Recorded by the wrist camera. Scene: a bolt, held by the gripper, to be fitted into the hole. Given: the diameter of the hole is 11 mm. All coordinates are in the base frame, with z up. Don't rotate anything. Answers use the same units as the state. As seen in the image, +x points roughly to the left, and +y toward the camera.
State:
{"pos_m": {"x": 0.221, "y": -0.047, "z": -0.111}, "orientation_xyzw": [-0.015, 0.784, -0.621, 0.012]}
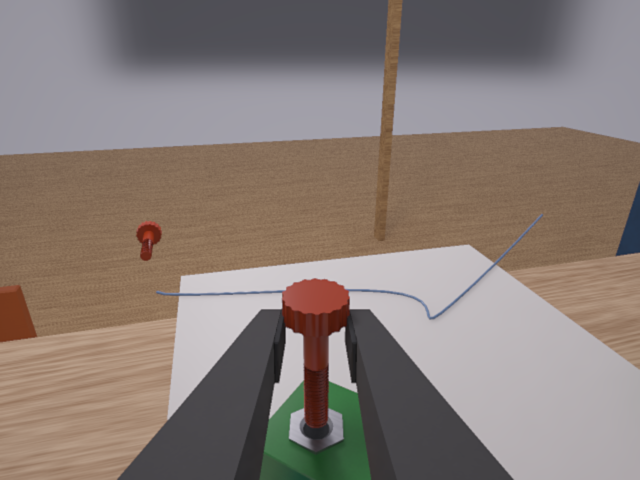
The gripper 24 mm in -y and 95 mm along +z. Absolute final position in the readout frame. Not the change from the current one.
{"x": 0.221, "y": -0.071, "z": -0.016}
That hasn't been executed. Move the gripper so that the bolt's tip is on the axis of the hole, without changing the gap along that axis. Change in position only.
{"x": 0.000, "y": 0.000, "z": 0.000}
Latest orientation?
[-0.015, 0.784, -0.621, 0.012]
